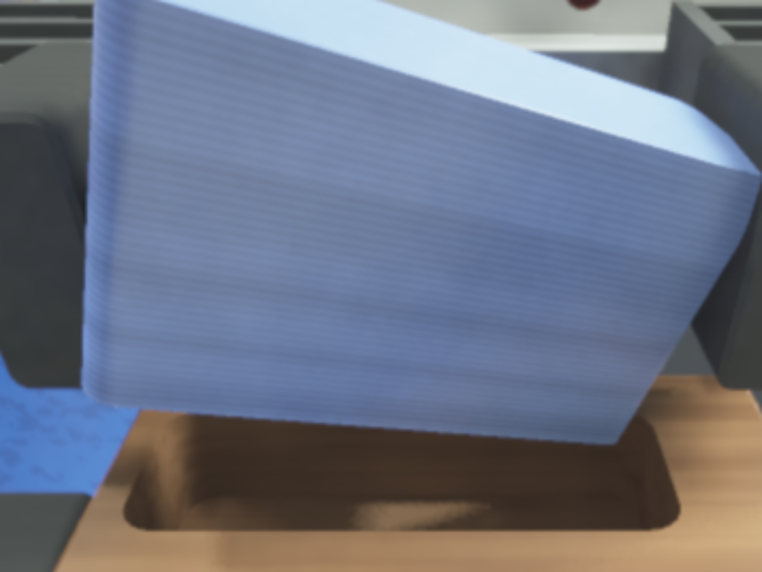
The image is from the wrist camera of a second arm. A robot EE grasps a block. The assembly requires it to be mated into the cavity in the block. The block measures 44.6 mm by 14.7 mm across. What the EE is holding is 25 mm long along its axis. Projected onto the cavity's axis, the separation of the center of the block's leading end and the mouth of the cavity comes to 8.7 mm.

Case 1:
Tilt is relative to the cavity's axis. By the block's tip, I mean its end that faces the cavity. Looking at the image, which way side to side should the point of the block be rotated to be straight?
Right

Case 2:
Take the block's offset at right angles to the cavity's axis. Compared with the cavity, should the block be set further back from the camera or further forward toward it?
Further forward

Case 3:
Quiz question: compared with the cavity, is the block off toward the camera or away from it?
Away from it

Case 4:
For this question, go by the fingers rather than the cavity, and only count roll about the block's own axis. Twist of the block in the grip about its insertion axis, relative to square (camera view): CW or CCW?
CCW

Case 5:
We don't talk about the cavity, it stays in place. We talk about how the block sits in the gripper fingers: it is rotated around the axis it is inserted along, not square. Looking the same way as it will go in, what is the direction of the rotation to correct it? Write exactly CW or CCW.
CW

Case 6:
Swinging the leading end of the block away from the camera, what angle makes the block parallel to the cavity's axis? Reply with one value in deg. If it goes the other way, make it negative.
-3

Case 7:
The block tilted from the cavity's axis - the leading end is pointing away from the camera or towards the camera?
Away

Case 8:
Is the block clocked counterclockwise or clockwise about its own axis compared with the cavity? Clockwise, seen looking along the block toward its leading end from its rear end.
Counterclockwise

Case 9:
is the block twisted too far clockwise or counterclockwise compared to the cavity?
counterclockwise

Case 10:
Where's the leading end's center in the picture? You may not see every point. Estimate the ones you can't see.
[376, 372]

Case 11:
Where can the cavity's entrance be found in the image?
[405, 465]

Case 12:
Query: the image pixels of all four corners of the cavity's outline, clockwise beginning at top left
[168, 410], [648, 410], [689, 531], [111, 531]

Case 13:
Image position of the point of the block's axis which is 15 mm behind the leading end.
[431, 204]

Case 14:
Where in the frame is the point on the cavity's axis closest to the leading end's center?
[401, 382]

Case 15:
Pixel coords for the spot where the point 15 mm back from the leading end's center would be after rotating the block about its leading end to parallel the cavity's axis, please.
[363, 191]

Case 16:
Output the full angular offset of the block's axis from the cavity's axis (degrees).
19
